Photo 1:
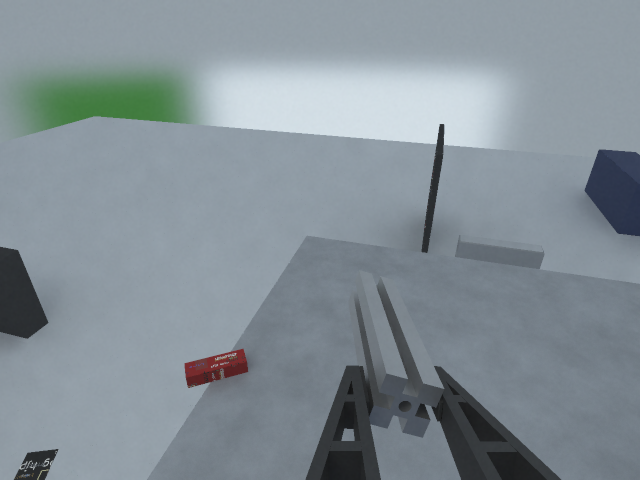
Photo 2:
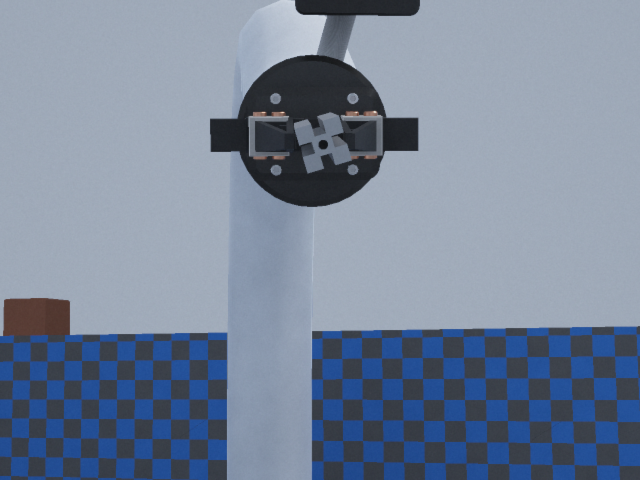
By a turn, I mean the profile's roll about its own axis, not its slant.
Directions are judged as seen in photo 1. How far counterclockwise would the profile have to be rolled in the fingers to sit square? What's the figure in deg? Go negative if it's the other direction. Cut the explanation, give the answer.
16
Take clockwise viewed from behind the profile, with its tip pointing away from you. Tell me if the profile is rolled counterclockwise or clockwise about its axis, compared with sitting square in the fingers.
clockwise
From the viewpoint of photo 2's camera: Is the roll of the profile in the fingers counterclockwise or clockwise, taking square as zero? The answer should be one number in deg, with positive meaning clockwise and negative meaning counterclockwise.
-16
